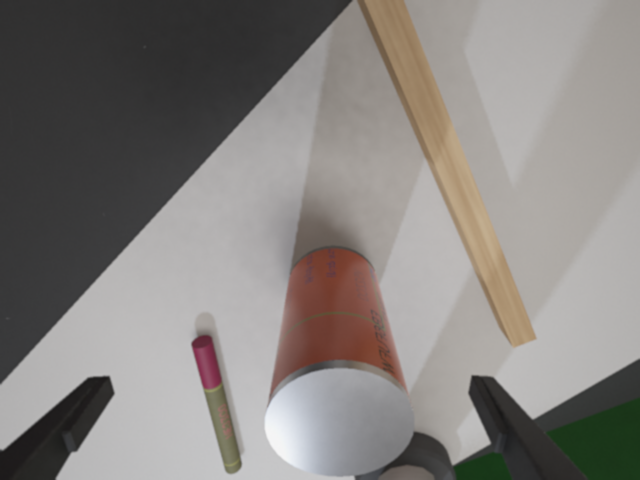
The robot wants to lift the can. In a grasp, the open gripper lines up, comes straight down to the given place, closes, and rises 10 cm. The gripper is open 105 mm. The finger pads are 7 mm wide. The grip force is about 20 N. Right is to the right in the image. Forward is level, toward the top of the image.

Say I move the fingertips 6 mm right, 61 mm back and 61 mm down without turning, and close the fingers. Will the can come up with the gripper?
Yes
